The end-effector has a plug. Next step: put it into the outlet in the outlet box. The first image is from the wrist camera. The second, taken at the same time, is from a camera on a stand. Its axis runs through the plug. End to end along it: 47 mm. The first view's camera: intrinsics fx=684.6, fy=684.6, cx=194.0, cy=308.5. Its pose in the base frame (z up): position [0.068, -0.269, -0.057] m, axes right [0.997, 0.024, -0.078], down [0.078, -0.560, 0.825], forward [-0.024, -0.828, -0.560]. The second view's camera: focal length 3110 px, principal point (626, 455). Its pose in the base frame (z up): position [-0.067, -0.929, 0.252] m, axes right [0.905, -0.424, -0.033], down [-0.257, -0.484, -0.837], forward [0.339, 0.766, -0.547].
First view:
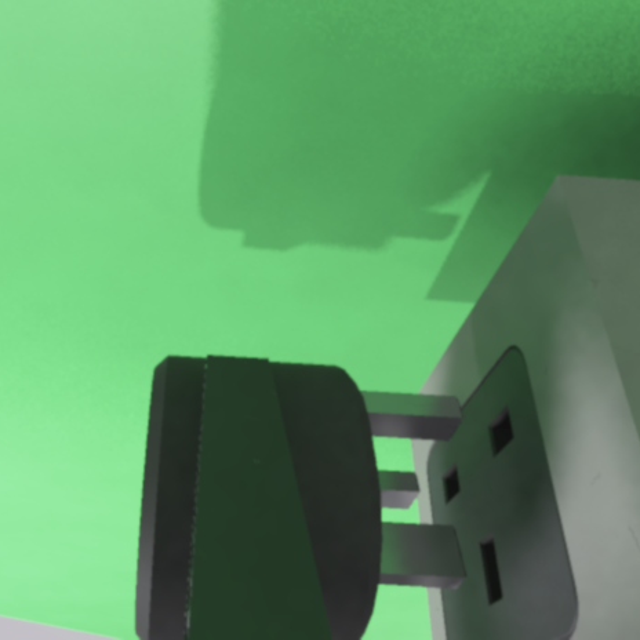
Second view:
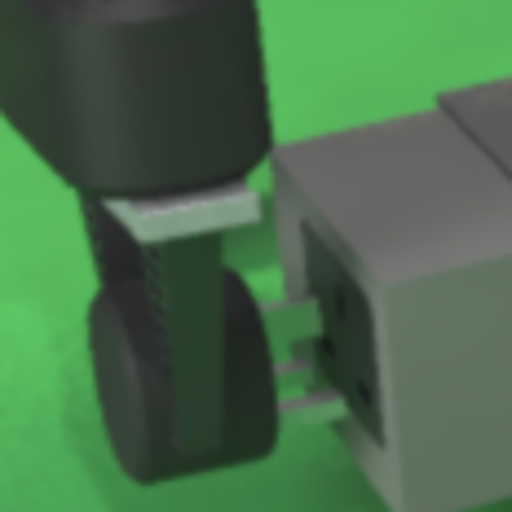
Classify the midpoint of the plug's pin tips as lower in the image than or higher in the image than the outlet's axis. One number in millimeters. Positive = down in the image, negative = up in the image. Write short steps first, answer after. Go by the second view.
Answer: Tip at (322, 346), outlet at (342, 333)
Gap along the axis ≈ 5.1 mm
Pushed straight in, it lands at (344, 340)
Its miss has a component of 6.8 px down in the image
Scale that way ≈ 4.58 px/mm
Offset = 6.8 / 4.58 = 1.5 mm
Final answer: 1.5
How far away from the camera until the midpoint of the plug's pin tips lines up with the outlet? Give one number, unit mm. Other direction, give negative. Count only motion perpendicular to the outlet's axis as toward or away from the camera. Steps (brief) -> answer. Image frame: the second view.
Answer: The second view: tip at (322, 346), outlet at (342, 333)
The first view: tip at (446, 510), outlet at (482, 518)
Let g be the gap along the axis, d the offset away from the second view's camera, and s the offset downward in the second view
s ≈ 1.5 mm
In the second view it looks 4.9 mm out along the axis: 0.96 g + 0.26 d = 4.9
In the first view it looks -0.8 mm across the axis (down is positive): -0.78 d - 0.63 s = -0.8
Solving: g = 5.2 mm, d = -0.2 mm
Final answer: 0.2
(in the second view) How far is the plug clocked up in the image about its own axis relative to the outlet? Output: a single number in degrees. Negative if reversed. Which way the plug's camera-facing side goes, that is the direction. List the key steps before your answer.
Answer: Across its tip, its midline runs from (316, 296) to (328, 394)
Matched to the outlet, that would run from (319, 300) to (325, 391)
So it's rolled about 10° up in the image
Final answer: 10
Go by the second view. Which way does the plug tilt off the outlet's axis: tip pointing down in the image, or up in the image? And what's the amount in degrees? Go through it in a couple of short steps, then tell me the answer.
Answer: Tip at (322, 346)
30 mm back along its center line: (188, 373)
If it were straight, that would be at (190, 380)
The difference has a component of 6.6 px up in the image
At about 4.66 px/mm, that's 6.6 / 4.66 = 1.4 mm
Its rear end leans asin(1.4 / 30) = 3° that way, so its tip points down in the image
Final answer: Down, 3°
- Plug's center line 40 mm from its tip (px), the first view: (190, 495)
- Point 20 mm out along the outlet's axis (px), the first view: (352, 507)
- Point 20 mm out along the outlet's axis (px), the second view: (255, 356)
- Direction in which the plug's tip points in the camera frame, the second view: [0.92, -0.21, 0.34]
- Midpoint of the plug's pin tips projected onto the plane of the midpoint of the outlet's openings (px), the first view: (479, 513)
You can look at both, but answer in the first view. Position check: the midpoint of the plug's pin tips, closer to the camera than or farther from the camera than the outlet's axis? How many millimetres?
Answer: Farther, 1.3 mm
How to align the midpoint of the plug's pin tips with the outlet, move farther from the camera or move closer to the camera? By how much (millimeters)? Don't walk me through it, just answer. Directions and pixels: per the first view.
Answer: Closer, 1.3 mm
